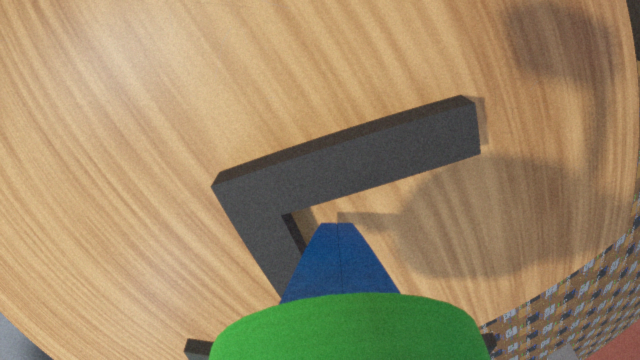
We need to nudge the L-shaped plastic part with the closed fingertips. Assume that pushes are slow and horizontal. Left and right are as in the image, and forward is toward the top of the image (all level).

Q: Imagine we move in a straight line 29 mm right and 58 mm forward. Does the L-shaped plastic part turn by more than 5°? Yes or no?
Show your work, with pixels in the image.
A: The push goes from (336, 226) to (415, 103).
In the image, it goes mostly up.
The center of mass is at (320, 212).
The push's line passes right of the center of mass.
Pushing up, right of the center of mass, turns it counterclockwise.
Answer: Yes

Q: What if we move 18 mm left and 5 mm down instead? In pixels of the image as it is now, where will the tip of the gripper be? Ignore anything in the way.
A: (297, 220)

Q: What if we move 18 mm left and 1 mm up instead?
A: (296, 228)
